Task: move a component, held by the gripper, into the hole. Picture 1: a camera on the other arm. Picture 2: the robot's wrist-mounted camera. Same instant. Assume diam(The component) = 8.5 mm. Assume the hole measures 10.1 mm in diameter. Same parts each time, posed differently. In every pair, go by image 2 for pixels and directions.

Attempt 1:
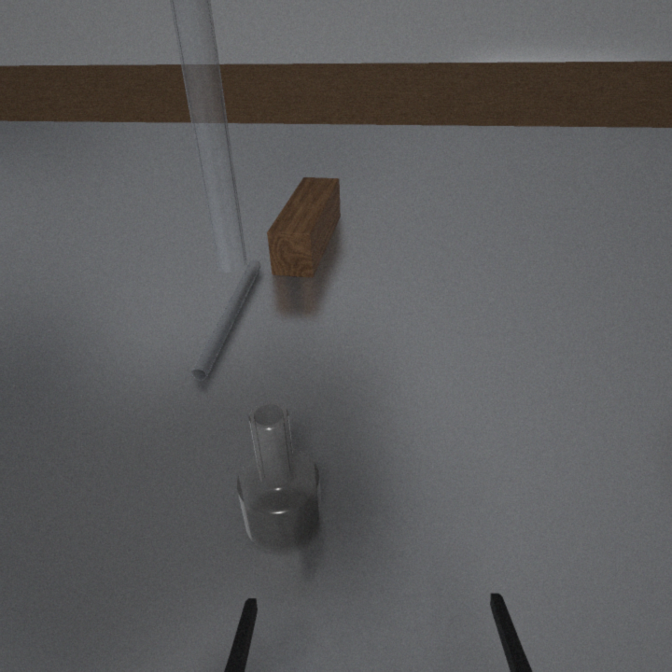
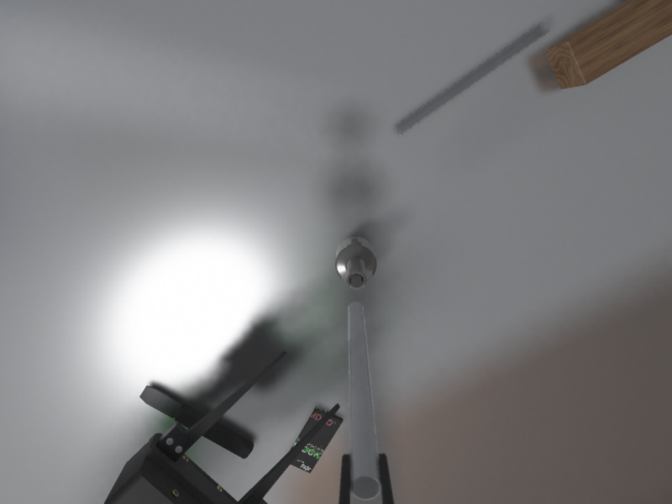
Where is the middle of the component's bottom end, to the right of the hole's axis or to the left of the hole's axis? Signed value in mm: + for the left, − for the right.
1.1

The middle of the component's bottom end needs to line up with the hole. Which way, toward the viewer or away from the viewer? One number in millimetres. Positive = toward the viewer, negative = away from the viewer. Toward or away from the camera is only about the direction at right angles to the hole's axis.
-4.8

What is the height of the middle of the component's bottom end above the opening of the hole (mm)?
57.2 mm

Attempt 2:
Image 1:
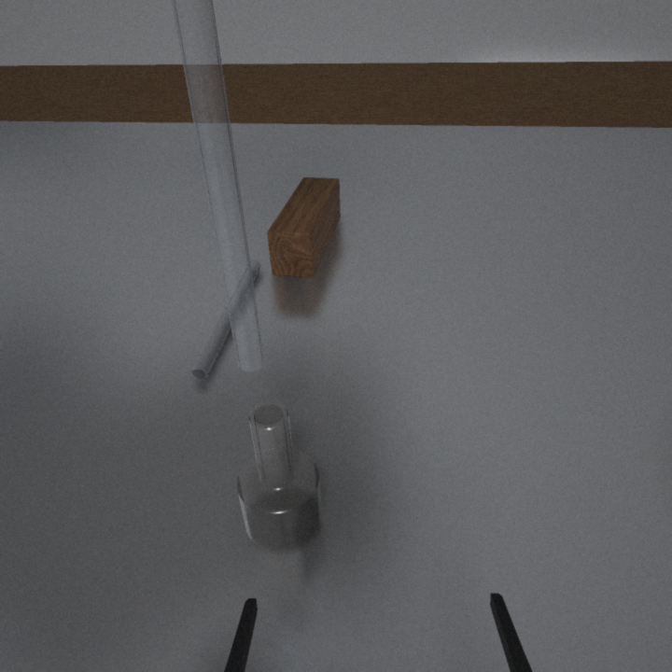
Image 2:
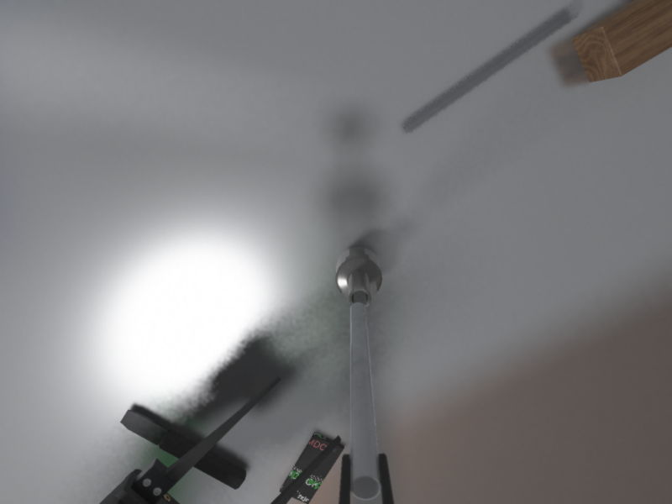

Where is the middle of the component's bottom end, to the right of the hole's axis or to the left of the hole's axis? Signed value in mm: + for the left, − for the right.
1.4

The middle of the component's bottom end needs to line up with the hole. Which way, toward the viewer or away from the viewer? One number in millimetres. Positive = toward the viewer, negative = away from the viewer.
-2.8

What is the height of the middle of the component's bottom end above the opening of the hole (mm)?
22.4 mm

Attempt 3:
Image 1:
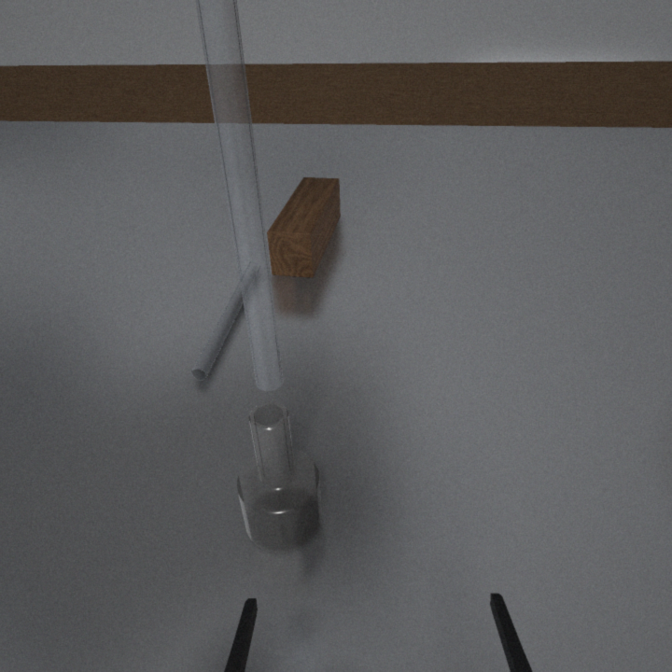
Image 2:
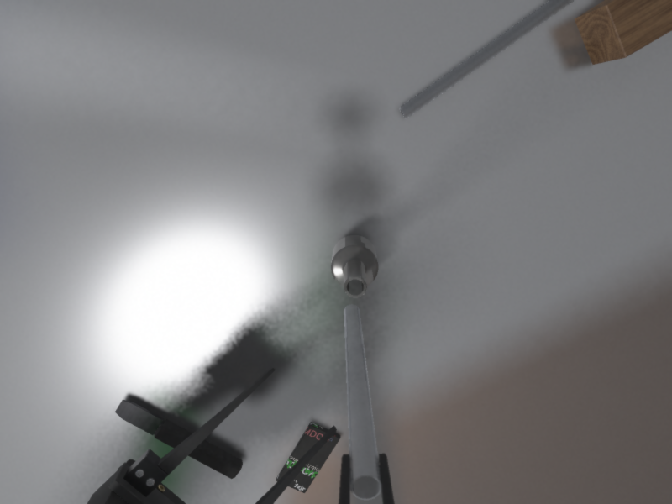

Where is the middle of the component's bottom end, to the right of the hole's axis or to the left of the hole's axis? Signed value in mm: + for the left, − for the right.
2.2

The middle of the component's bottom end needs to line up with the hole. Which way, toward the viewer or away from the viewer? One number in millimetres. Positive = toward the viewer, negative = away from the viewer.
6.0

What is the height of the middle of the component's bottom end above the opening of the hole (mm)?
19.6 mm

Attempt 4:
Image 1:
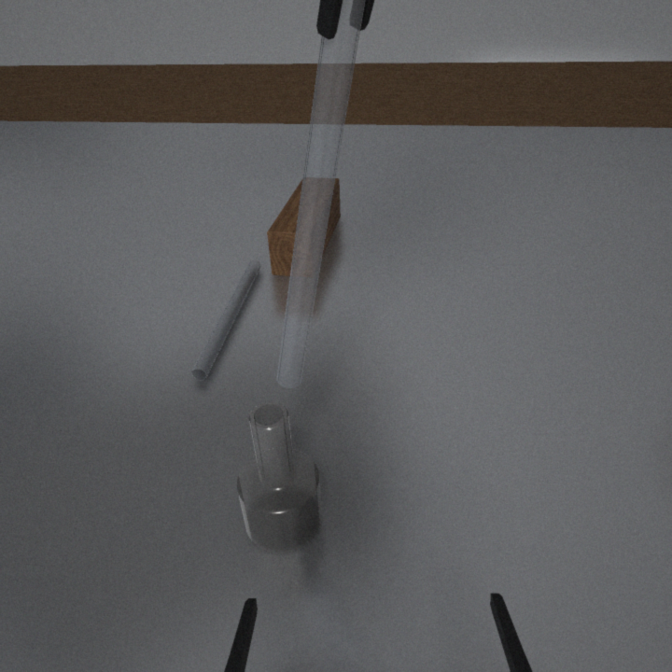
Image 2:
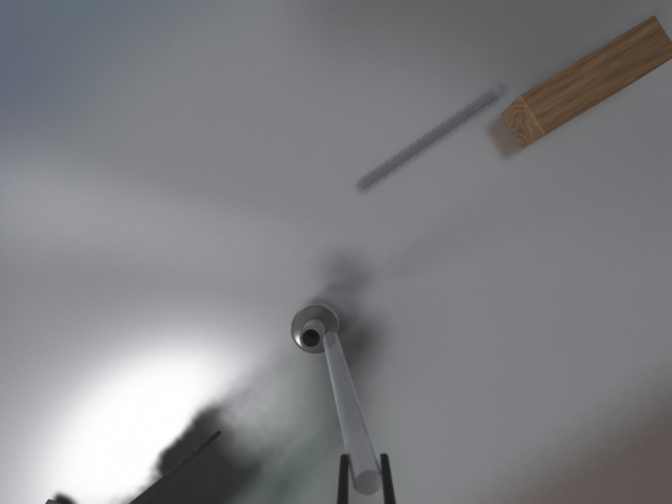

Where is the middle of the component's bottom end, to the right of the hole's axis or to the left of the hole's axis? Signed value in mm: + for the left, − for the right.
-11.4

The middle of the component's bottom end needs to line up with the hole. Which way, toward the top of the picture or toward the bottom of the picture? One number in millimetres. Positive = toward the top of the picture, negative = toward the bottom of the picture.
-0.7

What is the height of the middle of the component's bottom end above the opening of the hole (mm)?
7.8 mm

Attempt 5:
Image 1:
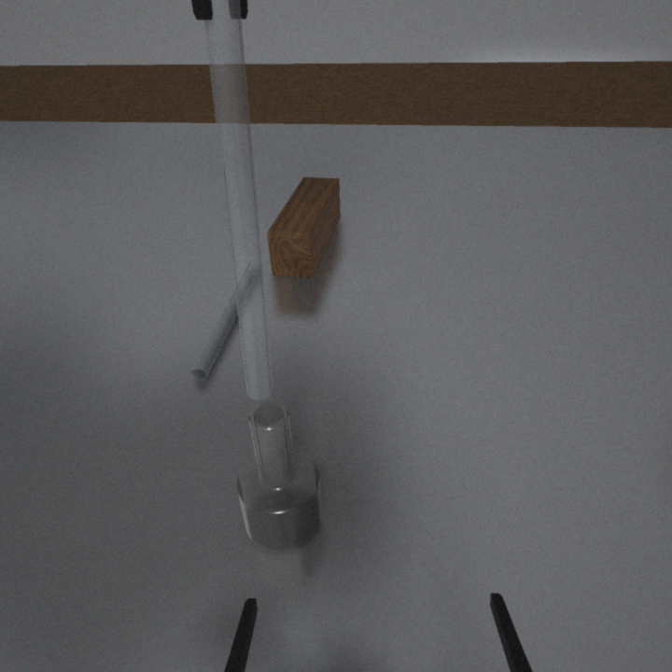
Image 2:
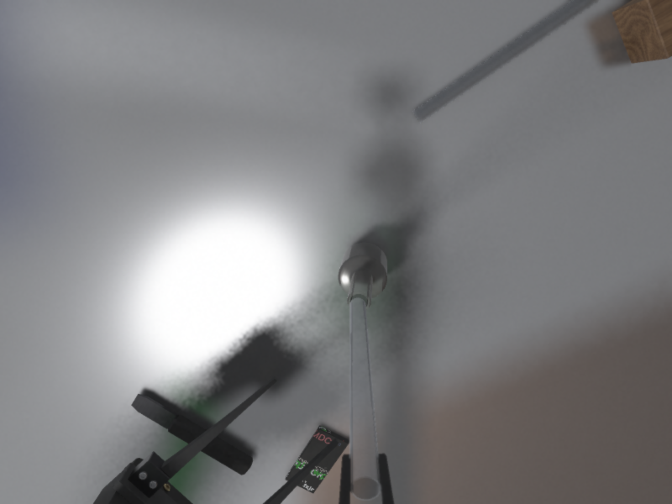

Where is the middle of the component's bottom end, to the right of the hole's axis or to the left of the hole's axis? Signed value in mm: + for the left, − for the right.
0.5

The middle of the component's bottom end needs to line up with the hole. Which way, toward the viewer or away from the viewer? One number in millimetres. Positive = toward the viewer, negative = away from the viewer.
-2.6

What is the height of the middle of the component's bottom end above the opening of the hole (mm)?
9.0 mm

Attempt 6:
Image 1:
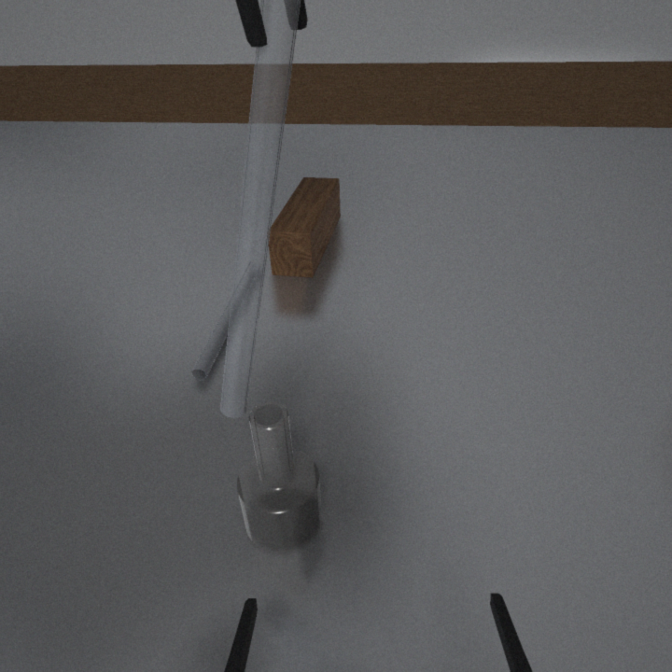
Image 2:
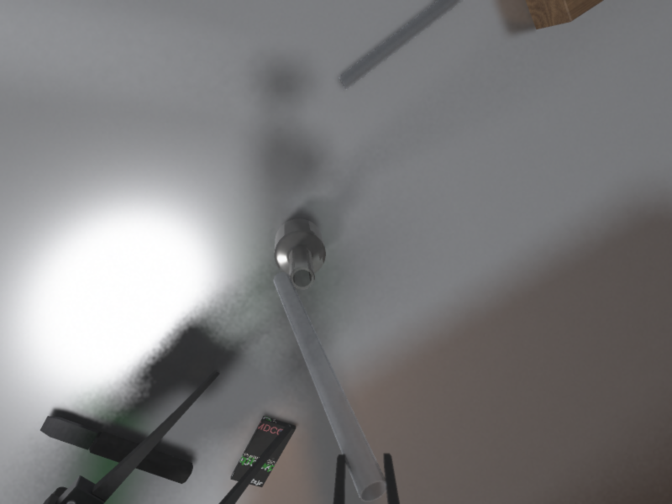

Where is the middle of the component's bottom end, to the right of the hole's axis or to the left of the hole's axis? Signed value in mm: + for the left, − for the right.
10.8

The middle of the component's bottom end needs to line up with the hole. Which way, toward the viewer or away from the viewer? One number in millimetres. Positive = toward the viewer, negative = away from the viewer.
-3.7

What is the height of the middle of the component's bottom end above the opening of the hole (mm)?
8.1 mm
